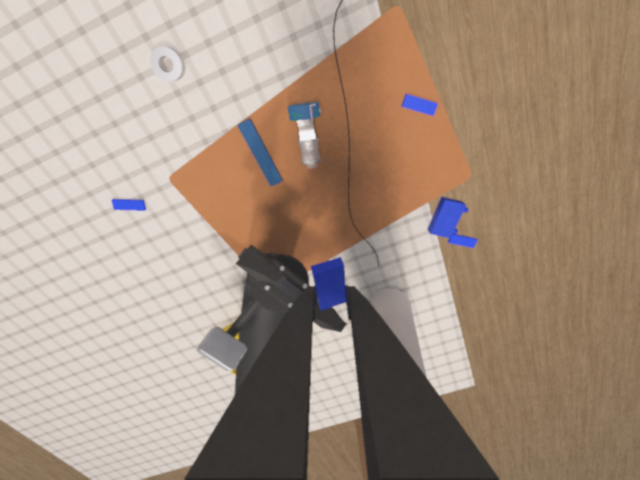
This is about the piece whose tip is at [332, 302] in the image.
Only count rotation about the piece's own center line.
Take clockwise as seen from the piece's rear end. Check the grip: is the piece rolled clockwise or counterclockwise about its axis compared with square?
Counterclockwise
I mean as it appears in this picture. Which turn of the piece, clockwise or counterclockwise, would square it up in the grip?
Clockwise
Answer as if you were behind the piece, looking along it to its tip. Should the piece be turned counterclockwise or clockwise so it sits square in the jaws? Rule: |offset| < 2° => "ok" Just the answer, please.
Clockwise
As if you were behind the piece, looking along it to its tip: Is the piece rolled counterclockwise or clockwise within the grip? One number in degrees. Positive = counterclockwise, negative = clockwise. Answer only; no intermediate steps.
17
